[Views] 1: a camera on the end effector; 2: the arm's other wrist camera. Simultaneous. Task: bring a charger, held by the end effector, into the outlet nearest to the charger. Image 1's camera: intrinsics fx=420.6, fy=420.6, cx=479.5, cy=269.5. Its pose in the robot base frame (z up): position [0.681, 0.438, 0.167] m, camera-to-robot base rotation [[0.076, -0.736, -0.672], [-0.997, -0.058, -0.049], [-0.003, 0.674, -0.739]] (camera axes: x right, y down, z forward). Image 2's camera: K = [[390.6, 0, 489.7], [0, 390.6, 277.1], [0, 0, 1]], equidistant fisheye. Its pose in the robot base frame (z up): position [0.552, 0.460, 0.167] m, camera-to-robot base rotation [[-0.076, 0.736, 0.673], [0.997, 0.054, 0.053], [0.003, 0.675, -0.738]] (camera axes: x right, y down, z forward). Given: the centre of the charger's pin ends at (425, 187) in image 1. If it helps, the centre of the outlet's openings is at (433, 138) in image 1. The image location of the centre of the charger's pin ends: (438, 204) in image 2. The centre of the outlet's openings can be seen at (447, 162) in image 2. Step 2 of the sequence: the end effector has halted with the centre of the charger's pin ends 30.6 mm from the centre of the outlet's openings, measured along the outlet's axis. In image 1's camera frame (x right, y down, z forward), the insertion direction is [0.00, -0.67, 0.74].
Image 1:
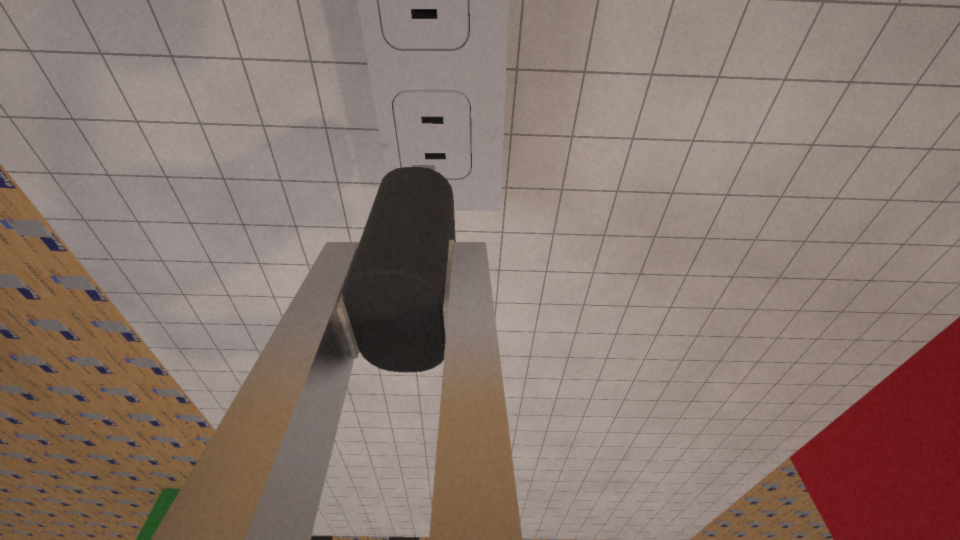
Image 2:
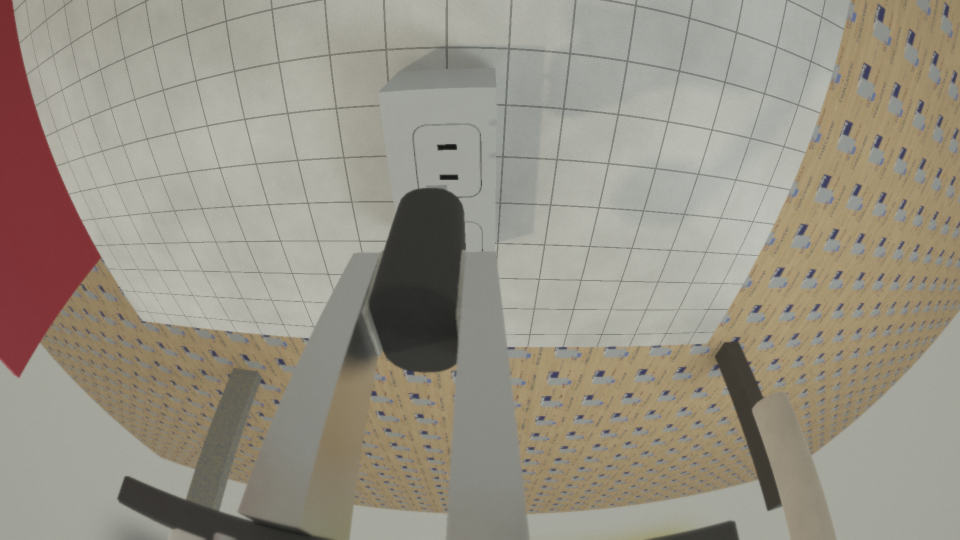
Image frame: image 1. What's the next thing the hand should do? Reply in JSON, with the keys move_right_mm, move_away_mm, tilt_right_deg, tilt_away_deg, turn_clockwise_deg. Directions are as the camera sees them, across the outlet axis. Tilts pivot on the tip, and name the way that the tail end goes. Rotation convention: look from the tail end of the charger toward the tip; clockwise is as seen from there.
{"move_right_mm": -0.3, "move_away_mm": -0.1, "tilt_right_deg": 0, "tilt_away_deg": 0, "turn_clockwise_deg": 0}

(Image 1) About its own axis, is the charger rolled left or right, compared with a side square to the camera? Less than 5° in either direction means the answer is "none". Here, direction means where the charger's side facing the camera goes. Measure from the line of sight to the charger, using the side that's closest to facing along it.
Left
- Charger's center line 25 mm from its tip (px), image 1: (414, 242)
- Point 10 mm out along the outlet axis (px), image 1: (431, 152)
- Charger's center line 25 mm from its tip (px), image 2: (429, 255)
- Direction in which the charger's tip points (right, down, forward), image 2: [-0.01, -0.68, 0.74]
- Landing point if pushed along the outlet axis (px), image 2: (447, 162)
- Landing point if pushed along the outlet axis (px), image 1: (434, 139)
